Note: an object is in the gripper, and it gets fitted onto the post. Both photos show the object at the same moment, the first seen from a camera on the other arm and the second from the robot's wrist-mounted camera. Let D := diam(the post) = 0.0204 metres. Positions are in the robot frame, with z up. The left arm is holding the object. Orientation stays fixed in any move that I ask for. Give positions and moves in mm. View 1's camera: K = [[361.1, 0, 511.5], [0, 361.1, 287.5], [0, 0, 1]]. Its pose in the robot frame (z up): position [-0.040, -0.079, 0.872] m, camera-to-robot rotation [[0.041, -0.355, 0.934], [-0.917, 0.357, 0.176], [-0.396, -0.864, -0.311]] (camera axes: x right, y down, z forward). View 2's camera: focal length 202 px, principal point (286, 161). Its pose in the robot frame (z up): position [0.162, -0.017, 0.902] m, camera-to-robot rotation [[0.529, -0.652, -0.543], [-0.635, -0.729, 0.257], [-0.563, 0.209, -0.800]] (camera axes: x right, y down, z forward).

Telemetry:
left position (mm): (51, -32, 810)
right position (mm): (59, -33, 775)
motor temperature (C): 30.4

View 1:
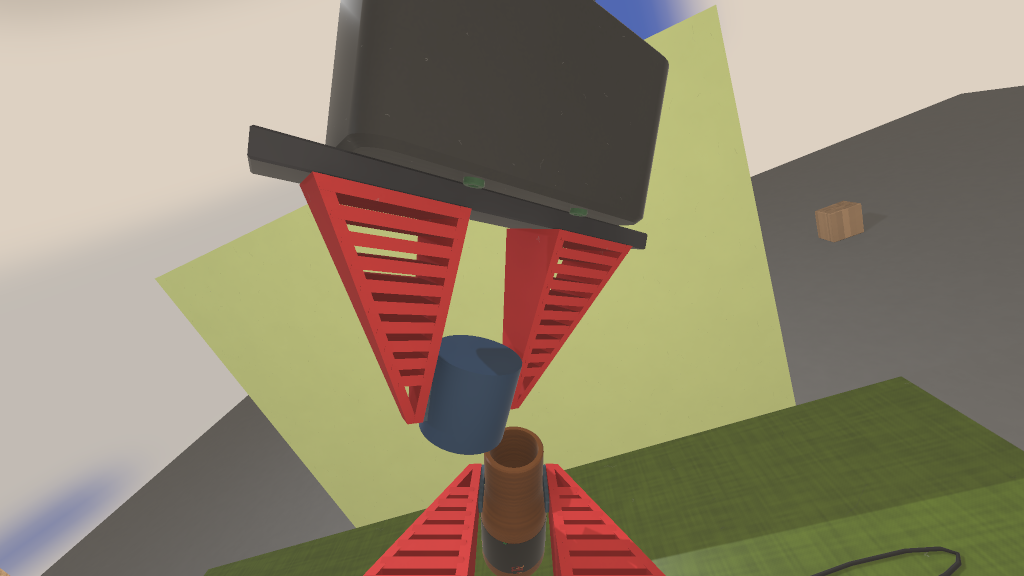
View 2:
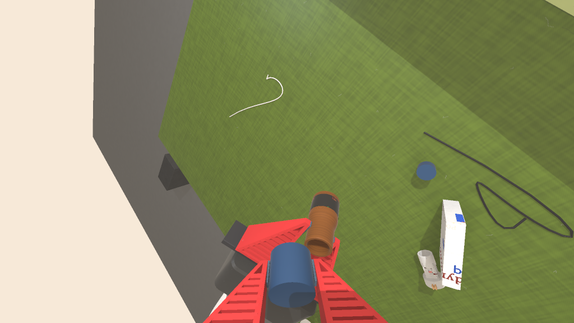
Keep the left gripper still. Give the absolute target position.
(51, -32, 810)
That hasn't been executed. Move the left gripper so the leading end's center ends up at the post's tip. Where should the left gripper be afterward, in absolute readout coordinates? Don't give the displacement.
(57, -41, 791)
